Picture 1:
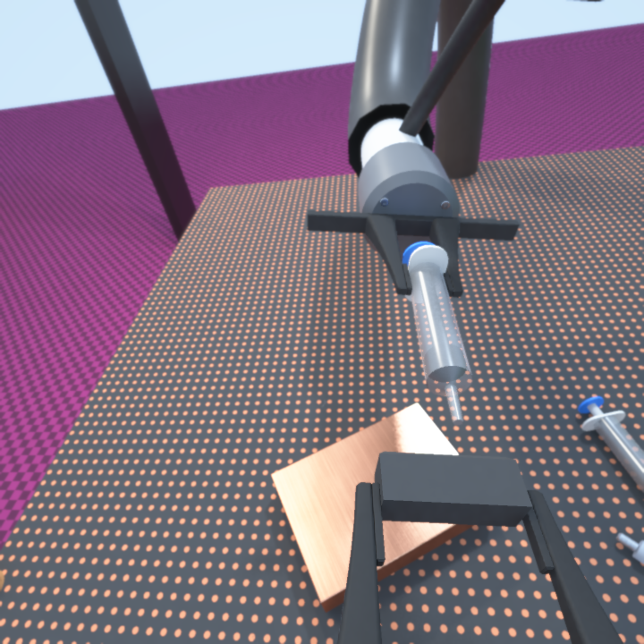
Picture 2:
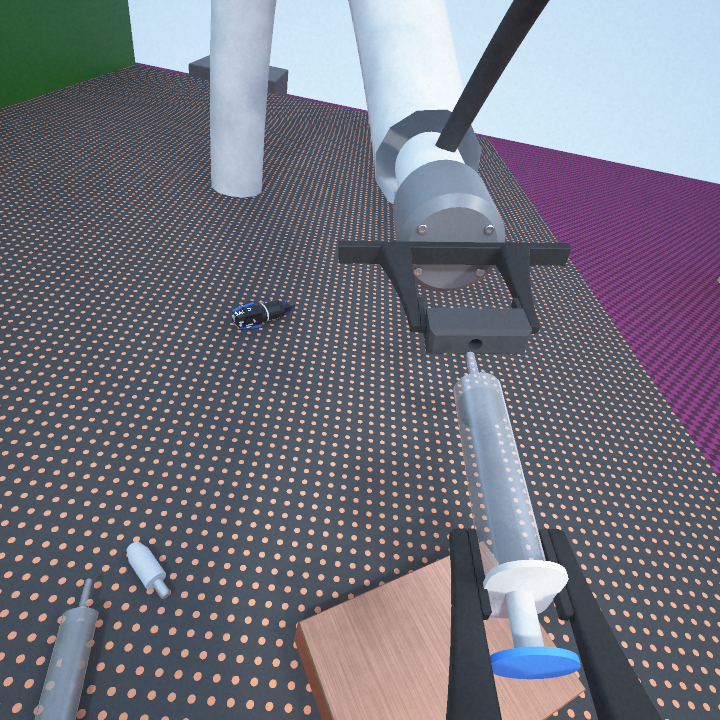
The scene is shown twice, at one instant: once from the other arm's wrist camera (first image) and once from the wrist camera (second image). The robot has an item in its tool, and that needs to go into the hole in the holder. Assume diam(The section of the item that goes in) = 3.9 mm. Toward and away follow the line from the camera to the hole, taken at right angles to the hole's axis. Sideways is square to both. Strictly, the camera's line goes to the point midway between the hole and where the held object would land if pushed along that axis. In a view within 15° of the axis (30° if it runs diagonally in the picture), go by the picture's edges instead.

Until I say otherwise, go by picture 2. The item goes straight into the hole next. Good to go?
Not yet. Swing the item's tail end 2° right, pivoting on its tip. Move the item 3.0 mm right and 6.3 mm away from the camera. Then slide it straight in.

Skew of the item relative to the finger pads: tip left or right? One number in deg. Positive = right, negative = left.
2
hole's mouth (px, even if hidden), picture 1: (446, 462)
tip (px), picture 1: (458, 422)
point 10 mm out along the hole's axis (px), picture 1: (440, 434)
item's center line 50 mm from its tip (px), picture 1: (435, 323)
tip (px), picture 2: (469, 354)
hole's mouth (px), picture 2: (475, 344)
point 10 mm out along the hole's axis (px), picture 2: (480, 361)
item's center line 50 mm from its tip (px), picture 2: (492, 466)
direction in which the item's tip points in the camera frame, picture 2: [0.04, -0.69, 0.73]
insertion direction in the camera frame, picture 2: [0.00, -0.68, 0.74]
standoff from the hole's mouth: 11.8 mm
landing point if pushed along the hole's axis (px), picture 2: (464, 335)
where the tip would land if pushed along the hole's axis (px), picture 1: (466, 454)

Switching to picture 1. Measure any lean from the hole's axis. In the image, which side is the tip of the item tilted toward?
Left
